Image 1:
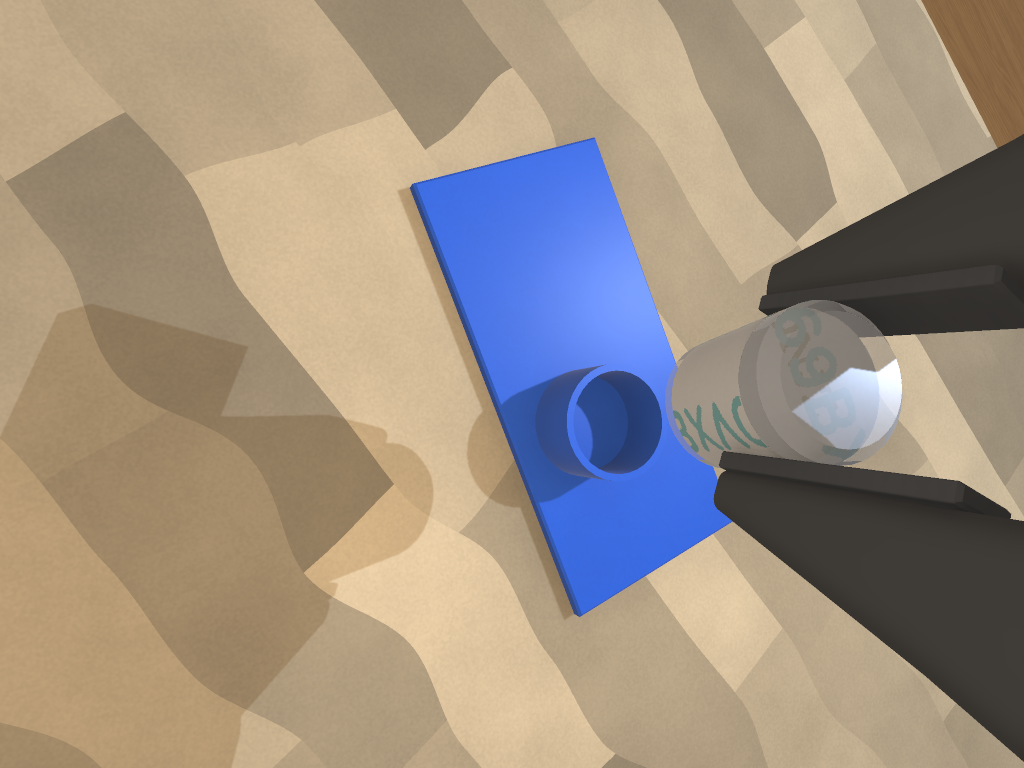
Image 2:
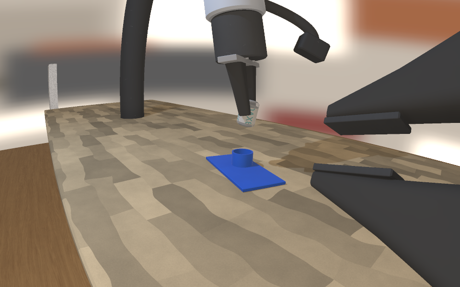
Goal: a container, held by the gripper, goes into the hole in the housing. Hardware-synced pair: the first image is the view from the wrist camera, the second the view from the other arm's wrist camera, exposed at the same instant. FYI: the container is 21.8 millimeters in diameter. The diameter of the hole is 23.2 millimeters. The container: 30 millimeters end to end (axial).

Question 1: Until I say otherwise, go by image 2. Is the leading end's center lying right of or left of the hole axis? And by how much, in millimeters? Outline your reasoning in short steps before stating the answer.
Leading end at [245, 124], hole at [242, 151]
Gap along the axis ≈ 34.2 mm
Pushed straight in, it lands at [243, 152]
Its miss has a component of 1.4 px right
Scale that way ≈ 0.81 px/mm
Offset = 1.4 / 0.81 = 1.7 mm
Answer: 1.7 mm right
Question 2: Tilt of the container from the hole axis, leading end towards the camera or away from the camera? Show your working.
If it were straight, the container would be seen about 79° from end-on
It's seen about 76° from end-on
Its back end leans 79 - 76 = 3° towards the camera, so its leading end points away from the camera
Answer: Away
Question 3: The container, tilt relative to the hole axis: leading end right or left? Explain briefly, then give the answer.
Leading end at [245, 124]
20 mm back along its center line: [248, 108]
If it were straight, that would be at [245, 108]
The difference has a component of 3.1 px right
At about 0.85 px/mm, that's 3.1 / 0.85 = 3.6 mm
Its back end leans asin(3.6 / 20) = 10° that way, so its leading end points left
Answer: Left
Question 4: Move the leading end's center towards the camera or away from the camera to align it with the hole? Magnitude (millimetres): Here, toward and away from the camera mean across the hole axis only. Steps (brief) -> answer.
Image 2: leading end at [245, 124], hole at [242, 151]
Image 1: leading end at [718, 405], hole at [619, 422]
Let g be the gap along the axis, d the offset away from image 2's camera, and s the offset to the right in image 2
s ≈ 1.7 mm
In image 2 it looks 32.1 mm out along the axis: 0.96 g + 0.28 d = 32.1
In image 1 it looks -2.7 mm across the axis (down is positive): 0.99 d - 0.1 s = -2.7
Solving: g = 34.2 mm, d = -2.6 mm
Answer: 2.6 mm away
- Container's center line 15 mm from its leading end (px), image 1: [771, 393]
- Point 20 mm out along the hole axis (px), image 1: [674, 421]
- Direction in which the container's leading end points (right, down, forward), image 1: [-0.22, 0.16, 0.96]
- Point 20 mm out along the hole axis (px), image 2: [243, 135]
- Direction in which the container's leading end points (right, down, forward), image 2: [-0.21, 0.93, 0.32]
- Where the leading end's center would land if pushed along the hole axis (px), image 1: [613, 410]
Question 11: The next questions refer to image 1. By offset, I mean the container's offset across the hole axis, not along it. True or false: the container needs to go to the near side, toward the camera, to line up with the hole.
False
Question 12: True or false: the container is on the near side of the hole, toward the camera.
True
